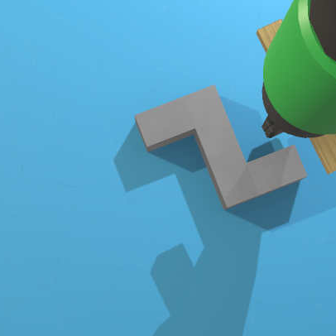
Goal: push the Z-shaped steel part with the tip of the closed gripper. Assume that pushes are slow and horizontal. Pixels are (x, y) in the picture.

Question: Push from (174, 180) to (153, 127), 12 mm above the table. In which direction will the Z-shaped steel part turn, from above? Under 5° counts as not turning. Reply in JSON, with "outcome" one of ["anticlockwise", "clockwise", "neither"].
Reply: {"outcome": "clockwise"}
